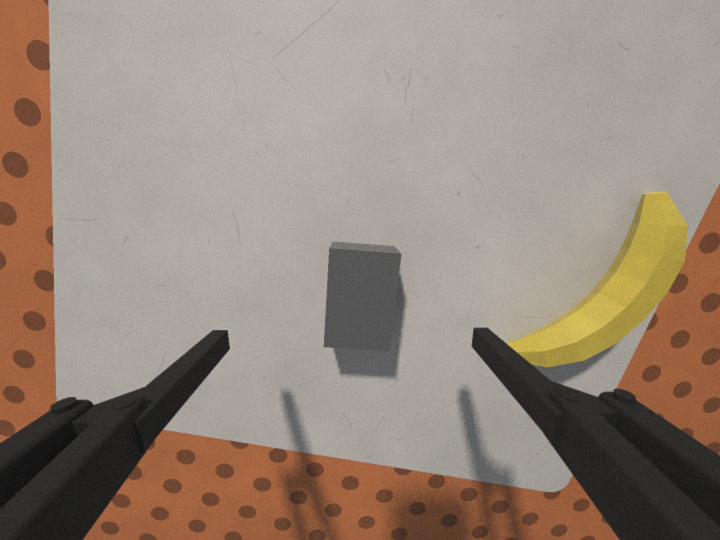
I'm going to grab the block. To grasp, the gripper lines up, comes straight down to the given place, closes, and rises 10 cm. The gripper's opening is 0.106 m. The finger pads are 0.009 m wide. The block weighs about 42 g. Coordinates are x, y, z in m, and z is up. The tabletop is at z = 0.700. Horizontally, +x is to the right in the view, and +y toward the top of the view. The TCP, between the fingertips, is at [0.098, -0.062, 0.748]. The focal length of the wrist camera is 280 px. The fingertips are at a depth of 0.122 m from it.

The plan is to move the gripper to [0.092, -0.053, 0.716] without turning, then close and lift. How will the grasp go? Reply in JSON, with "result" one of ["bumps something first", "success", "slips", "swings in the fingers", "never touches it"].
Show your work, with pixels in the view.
Open fingertips: [241, 296] and [439, 294]
Their height above the table: 0.016 m
Way in: clear.
The fingers overlap it by 0.008 m from their tips.
Width at the pads: 0.035 m
Once gripped, the pads press on it head-on.
Weight: about 42 g
Center of mass: [360, 294], 0.001 m horizontally from the middle of where it's gripped
The pads can hold that.
Answer: {"result": "success"}

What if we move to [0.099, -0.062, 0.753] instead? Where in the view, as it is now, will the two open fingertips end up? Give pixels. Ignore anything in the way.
[226, 346] and [480, 343]

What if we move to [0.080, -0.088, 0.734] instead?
[209, 375] and [421, 372]

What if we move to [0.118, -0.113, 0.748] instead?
[284, 436] and [503, 432]

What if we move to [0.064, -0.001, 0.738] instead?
[137, 192] and [396, 193]
